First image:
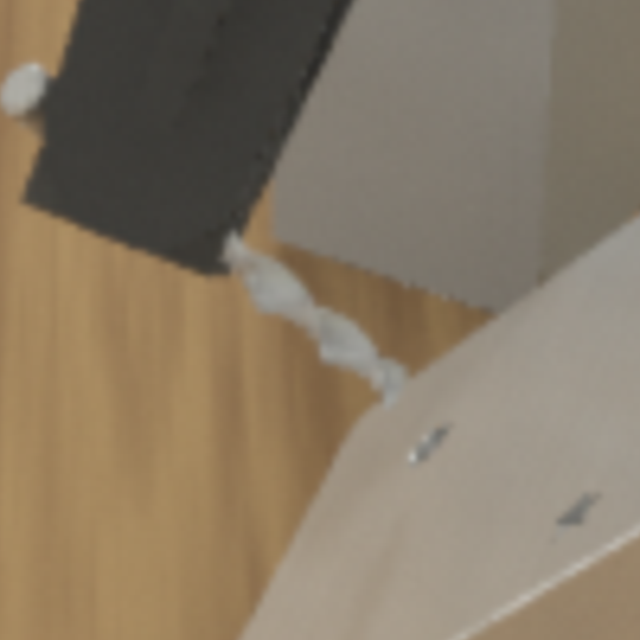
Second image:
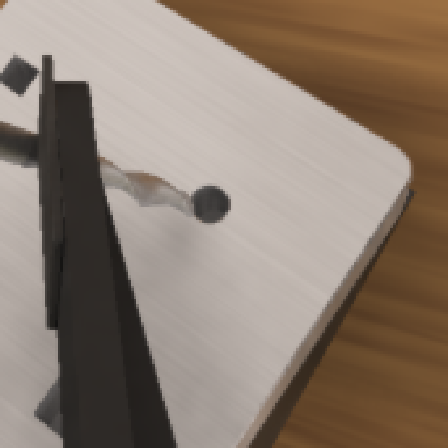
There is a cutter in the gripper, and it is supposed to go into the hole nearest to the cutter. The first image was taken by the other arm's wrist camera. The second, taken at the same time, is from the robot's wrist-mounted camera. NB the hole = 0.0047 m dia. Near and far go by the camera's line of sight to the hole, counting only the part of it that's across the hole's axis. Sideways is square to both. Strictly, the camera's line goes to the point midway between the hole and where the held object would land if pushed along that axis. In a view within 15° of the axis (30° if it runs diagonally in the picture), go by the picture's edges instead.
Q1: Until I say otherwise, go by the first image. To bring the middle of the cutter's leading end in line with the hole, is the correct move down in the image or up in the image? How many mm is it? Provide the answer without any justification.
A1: Down, 1.4 mm
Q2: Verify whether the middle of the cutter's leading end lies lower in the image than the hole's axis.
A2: No
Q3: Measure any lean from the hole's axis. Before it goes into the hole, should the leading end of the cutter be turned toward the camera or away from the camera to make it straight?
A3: toward
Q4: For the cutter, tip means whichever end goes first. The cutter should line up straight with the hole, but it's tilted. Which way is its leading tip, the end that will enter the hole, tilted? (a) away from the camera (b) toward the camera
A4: a
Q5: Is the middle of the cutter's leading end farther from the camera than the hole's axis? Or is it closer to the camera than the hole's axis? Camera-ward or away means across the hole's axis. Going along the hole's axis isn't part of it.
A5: Closer
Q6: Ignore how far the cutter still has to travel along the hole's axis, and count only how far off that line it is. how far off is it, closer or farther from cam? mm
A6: closer, 2.6 mm
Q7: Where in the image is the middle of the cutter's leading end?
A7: (394, 387)
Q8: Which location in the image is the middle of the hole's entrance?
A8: (429, 444)
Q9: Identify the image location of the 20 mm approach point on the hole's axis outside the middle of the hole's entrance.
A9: (261, 285)
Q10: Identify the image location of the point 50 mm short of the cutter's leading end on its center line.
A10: (26, 92)
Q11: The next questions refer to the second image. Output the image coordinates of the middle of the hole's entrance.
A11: (209, 203)
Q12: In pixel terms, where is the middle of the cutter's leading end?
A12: (186, 204)
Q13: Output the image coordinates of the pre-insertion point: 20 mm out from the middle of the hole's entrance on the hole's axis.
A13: (200, 157)
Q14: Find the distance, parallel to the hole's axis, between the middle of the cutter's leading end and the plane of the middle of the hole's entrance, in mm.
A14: 6.3 mm
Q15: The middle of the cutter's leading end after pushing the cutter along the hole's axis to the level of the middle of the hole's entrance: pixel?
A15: (189, 217)
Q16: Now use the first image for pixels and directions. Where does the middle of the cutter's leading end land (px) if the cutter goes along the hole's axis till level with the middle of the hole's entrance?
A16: (446, 437)
